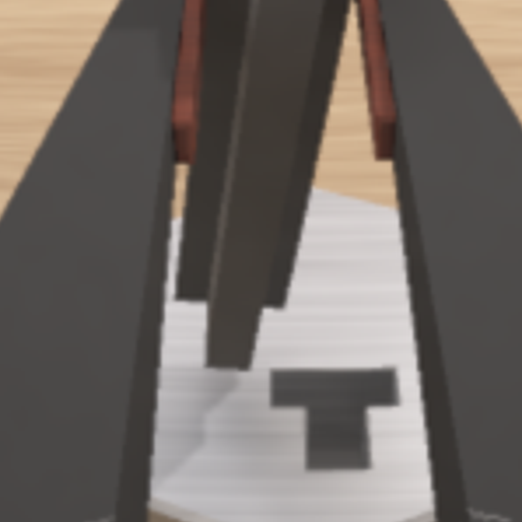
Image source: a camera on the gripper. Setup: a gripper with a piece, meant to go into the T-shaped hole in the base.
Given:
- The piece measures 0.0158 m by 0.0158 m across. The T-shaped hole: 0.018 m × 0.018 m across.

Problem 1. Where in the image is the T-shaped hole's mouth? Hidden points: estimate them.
[336, 417]
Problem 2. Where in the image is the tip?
[228, 324]
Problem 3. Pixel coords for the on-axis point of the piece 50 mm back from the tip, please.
[272, 66]
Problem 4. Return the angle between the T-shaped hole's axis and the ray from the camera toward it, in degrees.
36.3 degrees
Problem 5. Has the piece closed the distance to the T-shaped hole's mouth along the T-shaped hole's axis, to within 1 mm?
No
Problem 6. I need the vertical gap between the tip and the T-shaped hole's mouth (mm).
10.7 mm
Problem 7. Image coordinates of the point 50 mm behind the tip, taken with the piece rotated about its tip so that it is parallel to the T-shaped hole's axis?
[221, 36]
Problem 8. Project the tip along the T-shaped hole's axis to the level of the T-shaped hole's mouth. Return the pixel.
[229, 371]
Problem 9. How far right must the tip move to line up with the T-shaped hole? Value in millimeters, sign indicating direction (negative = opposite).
+15.3
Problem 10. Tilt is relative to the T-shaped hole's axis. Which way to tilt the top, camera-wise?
Away from the camera.
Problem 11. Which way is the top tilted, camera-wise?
Toward the camera.
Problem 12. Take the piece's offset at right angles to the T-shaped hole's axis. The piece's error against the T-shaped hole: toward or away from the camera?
Away
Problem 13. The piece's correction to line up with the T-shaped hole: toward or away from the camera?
Toward
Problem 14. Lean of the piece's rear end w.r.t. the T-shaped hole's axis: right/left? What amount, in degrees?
Right, 6.7 degrees
